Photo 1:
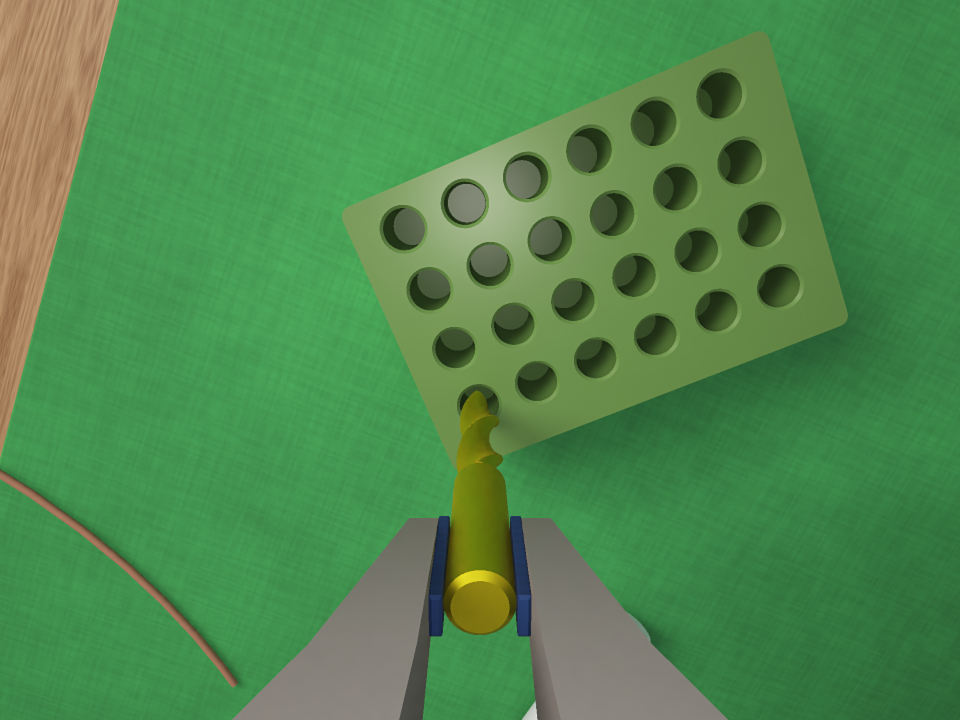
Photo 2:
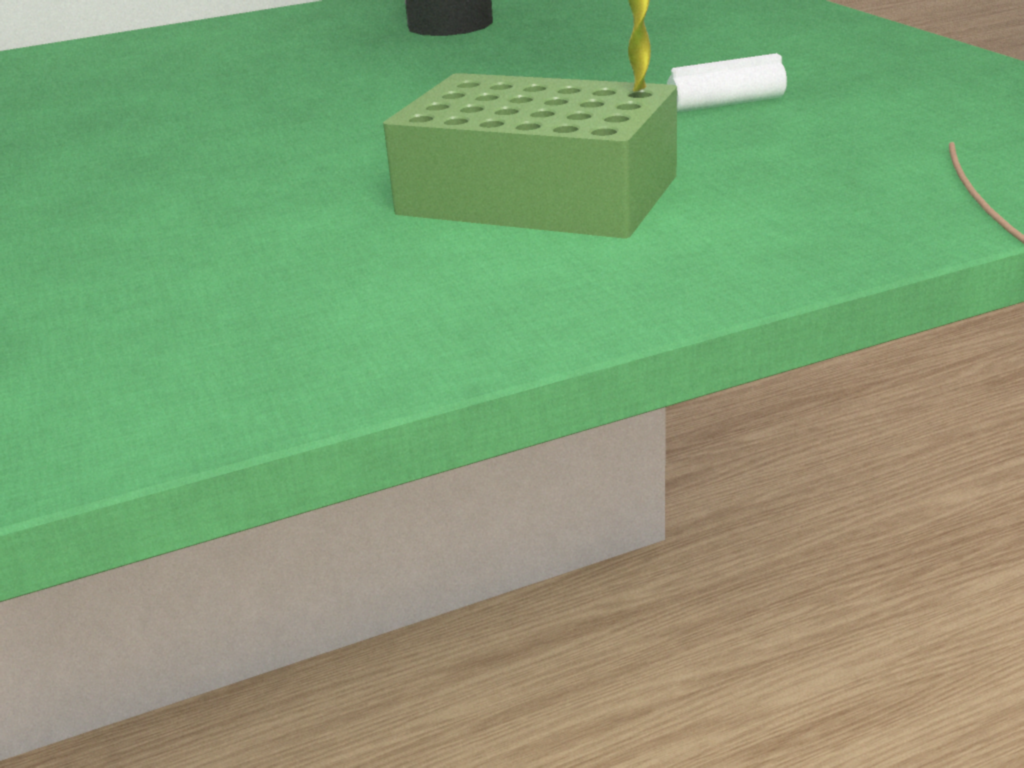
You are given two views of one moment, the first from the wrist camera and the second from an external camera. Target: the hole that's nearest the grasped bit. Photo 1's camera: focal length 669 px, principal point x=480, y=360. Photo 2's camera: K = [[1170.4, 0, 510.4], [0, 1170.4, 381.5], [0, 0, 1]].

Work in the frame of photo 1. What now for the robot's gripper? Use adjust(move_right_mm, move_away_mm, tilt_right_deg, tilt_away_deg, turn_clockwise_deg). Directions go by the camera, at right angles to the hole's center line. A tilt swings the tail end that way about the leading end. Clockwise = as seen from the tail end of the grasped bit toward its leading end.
adjust(-0.1, 0.1, 0, 0, 0)
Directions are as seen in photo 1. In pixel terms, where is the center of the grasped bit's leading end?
x=479, y=408
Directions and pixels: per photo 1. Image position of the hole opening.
x=479, y=405
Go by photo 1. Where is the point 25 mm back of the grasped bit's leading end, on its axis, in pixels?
x=479, y=436
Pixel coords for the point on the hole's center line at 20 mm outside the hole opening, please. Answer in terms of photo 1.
x=479, y=426
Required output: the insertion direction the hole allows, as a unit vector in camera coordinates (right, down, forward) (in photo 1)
[0.00, -0.23, 0.97]
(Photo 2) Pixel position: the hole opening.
x=639, y=93
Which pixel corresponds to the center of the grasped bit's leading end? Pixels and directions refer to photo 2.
x=639, y=88
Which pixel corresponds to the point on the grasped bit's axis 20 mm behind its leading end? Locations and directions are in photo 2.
x=639, y=49
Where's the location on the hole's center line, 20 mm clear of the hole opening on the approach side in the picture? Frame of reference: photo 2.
x=639, y=55
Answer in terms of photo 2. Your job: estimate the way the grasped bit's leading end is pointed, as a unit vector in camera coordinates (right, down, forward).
[0.07, 0.86, 0.51]
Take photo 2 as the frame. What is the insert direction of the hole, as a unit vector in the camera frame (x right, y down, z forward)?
[0.07, 0.86, 0.51]
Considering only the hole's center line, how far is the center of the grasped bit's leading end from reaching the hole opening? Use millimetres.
3 mm
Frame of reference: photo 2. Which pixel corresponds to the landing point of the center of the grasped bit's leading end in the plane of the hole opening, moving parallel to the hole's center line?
x=639, y=93
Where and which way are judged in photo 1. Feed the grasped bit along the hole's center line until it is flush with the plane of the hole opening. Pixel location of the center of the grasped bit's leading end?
x=479, y=405
